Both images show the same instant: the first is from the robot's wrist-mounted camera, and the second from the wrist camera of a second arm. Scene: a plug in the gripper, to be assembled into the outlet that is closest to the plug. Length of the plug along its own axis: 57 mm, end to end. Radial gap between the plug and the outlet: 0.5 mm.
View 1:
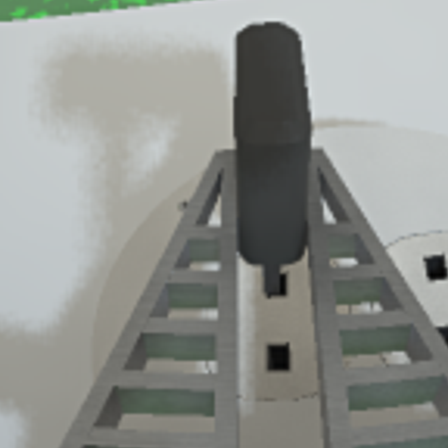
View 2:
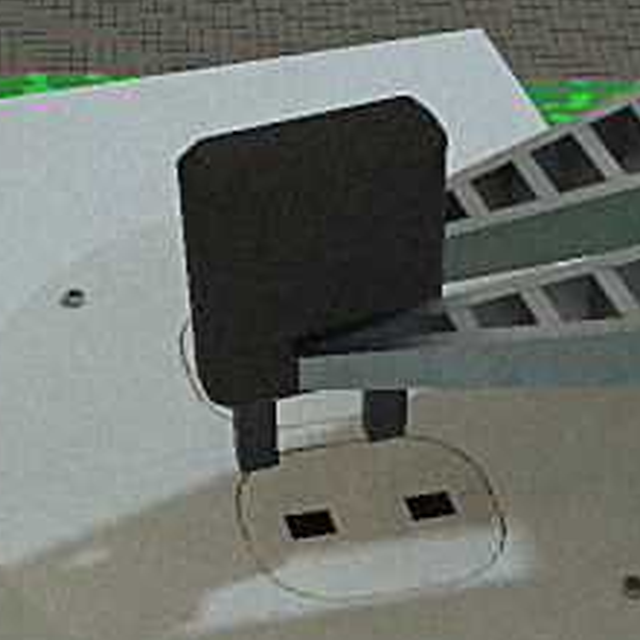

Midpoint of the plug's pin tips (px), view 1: (269, 249)
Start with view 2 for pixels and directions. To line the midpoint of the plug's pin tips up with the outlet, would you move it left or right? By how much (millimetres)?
10.0 mm right
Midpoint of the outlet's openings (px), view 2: (370, 515)
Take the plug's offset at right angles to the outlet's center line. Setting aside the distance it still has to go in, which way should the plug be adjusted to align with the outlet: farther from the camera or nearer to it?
Farther
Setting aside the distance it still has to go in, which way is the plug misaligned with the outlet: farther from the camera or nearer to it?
Nearer
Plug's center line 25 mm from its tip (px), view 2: (317, 322)
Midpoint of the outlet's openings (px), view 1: (277, 320)
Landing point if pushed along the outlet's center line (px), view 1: (275, 285)
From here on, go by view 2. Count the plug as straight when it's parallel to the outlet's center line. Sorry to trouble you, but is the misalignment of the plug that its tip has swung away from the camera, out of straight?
No
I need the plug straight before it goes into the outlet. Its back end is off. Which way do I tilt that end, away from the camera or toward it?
Toward the camera.
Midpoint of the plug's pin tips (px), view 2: (321, 449)
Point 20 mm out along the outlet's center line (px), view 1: (270, 282)
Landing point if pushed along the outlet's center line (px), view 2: (311, 525)
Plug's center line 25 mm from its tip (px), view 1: (269, 180)
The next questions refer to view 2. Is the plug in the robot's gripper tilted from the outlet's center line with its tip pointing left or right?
Right
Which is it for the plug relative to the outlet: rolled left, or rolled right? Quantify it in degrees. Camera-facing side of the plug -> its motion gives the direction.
1° right
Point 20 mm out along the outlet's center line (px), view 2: (384, 429)
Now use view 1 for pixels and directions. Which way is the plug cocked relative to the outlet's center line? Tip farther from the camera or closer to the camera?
Closer
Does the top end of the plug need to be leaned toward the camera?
Yes
